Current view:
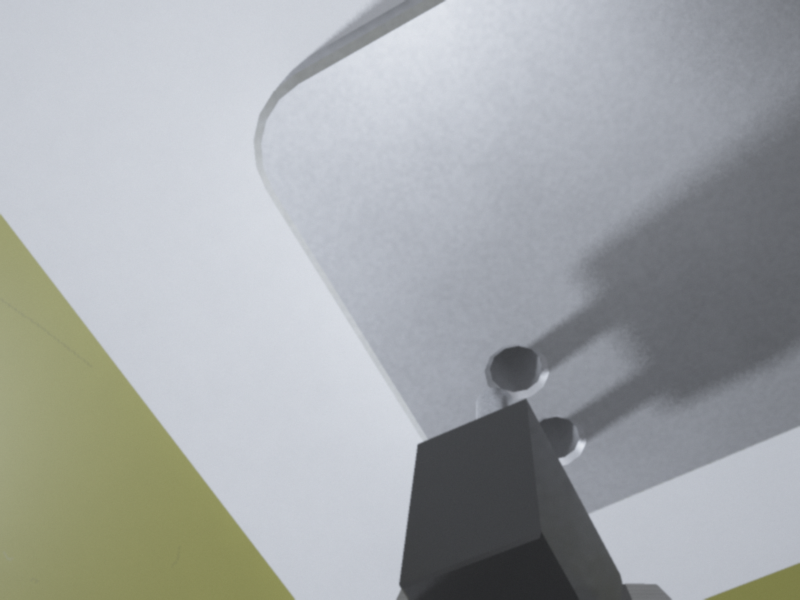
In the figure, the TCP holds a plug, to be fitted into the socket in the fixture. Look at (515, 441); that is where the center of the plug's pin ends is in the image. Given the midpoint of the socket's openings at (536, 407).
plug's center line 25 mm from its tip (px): (525, 571)
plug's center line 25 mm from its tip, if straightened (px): (545, 580)
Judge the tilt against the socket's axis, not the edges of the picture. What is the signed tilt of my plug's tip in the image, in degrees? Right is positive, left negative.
4°
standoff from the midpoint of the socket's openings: 4.4 mm
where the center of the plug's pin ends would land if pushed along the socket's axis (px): (511, 423)
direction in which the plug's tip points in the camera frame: [0.09, -0.36, 0.93]
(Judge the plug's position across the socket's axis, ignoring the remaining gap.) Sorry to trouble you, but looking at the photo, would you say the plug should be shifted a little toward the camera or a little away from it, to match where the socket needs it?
toward
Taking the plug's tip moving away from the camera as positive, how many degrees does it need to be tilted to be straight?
-4°
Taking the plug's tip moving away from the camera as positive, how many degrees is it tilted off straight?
4°
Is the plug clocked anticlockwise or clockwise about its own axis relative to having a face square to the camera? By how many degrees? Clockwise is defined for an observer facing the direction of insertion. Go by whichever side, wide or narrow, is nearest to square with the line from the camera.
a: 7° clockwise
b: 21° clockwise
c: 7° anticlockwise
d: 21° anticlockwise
d
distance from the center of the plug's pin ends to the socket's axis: 4.0 mm
